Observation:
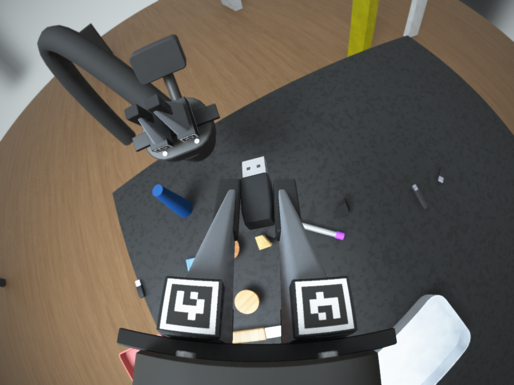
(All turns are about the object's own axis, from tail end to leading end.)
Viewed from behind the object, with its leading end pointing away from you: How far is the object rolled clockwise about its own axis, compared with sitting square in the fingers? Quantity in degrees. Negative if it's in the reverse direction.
-17
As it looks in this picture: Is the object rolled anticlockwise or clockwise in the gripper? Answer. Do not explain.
anticlockwise
